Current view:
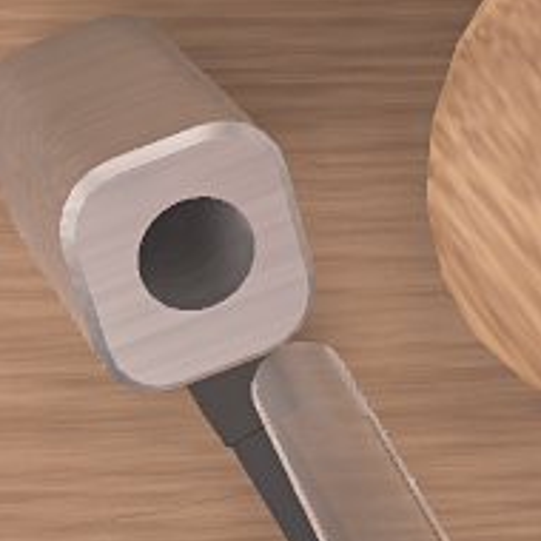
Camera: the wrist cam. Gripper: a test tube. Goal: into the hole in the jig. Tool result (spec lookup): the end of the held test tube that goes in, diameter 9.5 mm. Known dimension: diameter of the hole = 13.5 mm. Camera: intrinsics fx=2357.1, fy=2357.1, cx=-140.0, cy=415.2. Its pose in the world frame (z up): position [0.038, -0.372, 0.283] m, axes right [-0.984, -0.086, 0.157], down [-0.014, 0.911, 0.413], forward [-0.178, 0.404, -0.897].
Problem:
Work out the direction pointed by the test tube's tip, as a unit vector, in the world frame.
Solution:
[-0.11, 0.00, -0.99]
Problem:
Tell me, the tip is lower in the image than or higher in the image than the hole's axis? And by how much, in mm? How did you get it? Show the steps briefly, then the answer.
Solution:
Tip at (298, 382), hole at (196, 254)
Gap along the axis ≈ 36.4 mm
Pushed straight in, it lands at (192, 250)
Its miss has a component of 3.9 px toward the top of the picture
Scale that way ≈ 8.46 px/mm
Offset = 3.9 / 8.46 = 0.5 mm
So: 0.5 mm higher
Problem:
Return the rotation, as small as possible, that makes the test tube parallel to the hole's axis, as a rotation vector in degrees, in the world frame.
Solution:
[0, -6, 0]
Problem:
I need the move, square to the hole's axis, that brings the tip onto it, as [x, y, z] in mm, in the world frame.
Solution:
[-0.6, 0.4, 0.0]
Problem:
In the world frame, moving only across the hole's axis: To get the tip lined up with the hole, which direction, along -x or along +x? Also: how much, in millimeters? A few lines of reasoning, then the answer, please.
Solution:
Move right ≈ 0.6 mm, along [-1.00, -0.09, 0.00]
Move toward the bottom of the picture ≈ 0.5 mm, along [-0.09, 1.00, 0.00]
x: 0.6 × -1.0 + 0.5 × -0.09 = -0.6 mm
So: 0.6 mm -x
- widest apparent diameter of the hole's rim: 123 px
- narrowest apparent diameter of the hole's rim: 108 px
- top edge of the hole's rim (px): (200, 196)
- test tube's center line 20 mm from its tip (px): (346, 471)
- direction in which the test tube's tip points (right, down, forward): [-0.04, -0.41, 0.91]
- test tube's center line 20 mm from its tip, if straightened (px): (370, 471)
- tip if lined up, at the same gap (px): (303, 386)
